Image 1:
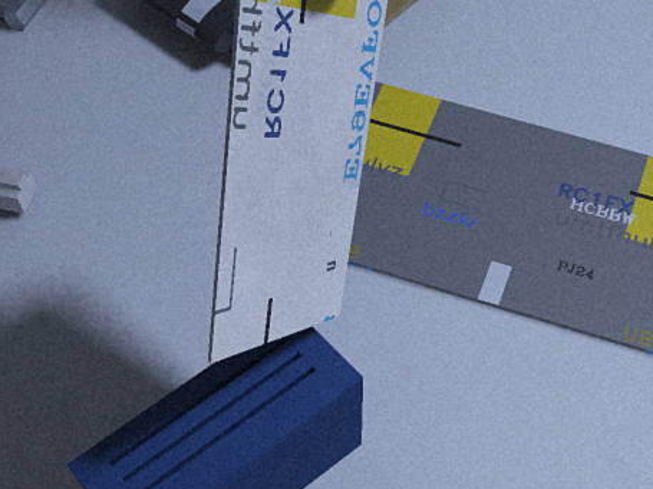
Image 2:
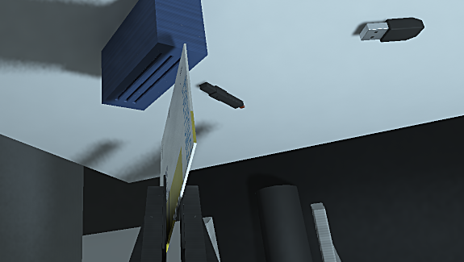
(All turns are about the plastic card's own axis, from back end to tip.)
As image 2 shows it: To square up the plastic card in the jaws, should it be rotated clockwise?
no
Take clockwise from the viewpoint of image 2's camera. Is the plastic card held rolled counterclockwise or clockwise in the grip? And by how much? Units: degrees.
12° clockwise
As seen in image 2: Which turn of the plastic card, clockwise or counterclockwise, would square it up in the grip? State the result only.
counterclockwise
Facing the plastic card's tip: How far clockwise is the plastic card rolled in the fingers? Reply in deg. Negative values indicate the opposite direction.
-12
